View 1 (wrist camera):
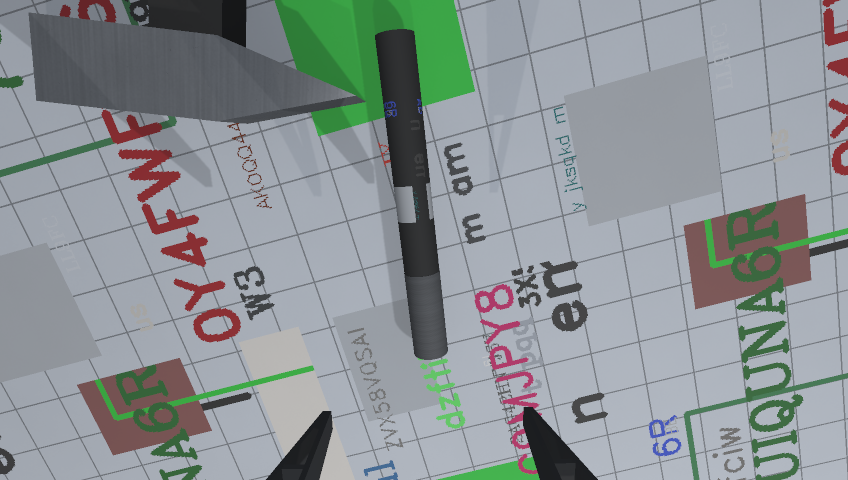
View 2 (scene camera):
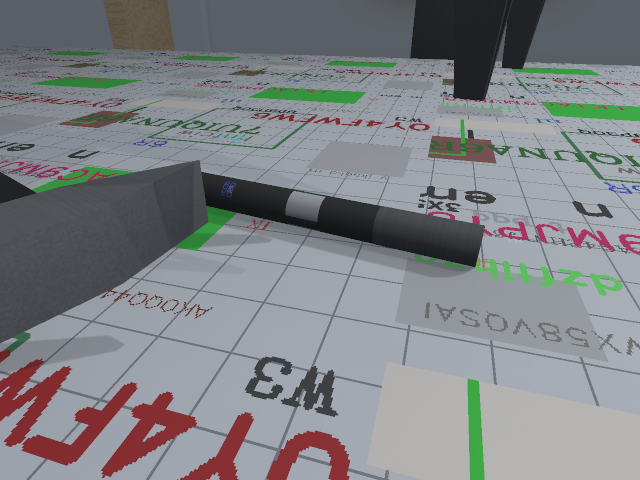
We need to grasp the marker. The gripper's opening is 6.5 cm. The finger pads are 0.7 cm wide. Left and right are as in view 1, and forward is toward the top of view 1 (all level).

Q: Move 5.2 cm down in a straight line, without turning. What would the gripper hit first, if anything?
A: Nothing
